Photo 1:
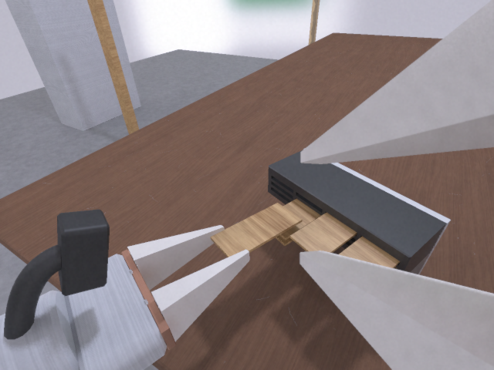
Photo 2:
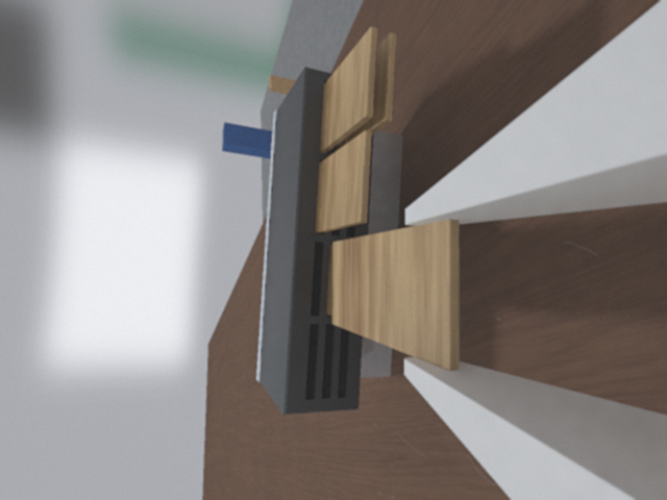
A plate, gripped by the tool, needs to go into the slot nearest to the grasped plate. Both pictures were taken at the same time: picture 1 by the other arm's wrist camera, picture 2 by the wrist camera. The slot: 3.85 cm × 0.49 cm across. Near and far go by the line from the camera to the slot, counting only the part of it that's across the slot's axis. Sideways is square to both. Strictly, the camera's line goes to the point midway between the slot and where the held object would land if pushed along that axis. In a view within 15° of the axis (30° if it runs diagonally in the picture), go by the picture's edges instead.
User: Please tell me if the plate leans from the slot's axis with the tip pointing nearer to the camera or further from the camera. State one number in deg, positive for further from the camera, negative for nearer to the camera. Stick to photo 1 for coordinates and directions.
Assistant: 2
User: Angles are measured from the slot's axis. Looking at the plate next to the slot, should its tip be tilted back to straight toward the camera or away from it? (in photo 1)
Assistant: Its tip should be tilted back toward the camera.
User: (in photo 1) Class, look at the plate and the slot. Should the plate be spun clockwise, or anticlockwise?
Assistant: clockwise
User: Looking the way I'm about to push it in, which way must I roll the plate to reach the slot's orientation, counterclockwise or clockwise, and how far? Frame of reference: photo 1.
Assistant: Clockwise, 3°.
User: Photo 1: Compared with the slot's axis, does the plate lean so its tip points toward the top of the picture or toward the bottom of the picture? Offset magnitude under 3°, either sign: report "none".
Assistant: none
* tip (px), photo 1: [289, 211]
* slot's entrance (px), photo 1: [308, 202]
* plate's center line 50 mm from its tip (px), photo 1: [252, 232]
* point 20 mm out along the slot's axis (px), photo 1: [295, 209]
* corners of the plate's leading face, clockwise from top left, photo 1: [277, 202], [302, 219], [302, 221], [277, 204]
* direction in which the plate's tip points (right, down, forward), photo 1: [0.80, -0.35, 0.49]
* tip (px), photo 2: [335, 282]
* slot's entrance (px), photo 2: [317, 278]
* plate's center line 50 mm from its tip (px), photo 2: [386, 288]
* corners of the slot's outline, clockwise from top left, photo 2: [314, 241], [323, 242], [319, 316], [310, 316]
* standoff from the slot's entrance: 0.028 m
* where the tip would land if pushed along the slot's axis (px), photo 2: [315, 280]
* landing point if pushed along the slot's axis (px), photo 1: [307, 201]
